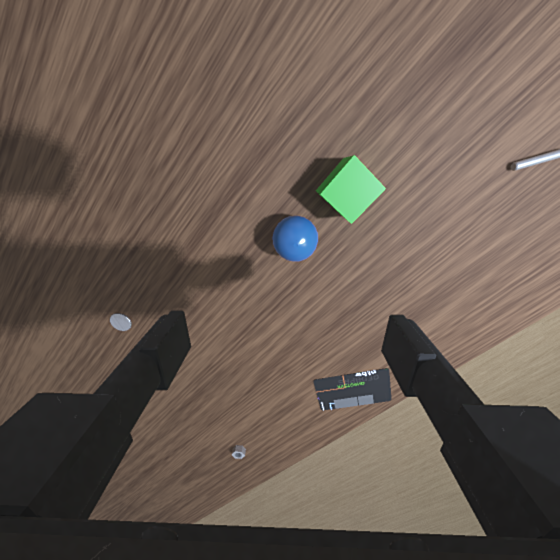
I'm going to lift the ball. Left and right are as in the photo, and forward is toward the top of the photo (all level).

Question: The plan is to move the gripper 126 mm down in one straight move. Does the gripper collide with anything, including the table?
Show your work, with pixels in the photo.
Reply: Path of the gripper's tip: (285, 331) to (286, 247)
Height above the table: 113 mm to -13 mm
After 113 mm, a finger hits the table at (230, 241).
Answer: Yes.

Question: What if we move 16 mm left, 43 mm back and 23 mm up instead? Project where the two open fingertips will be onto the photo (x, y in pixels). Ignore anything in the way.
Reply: (148, 438) and (347, 444)

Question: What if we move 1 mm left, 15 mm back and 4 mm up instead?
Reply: (189, 361) and (379, 365)

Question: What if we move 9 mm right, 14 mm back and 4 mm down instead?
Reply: (214, 347) and (395, 351)

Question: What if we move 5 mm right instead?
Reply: (200, 329) and (396, 333)
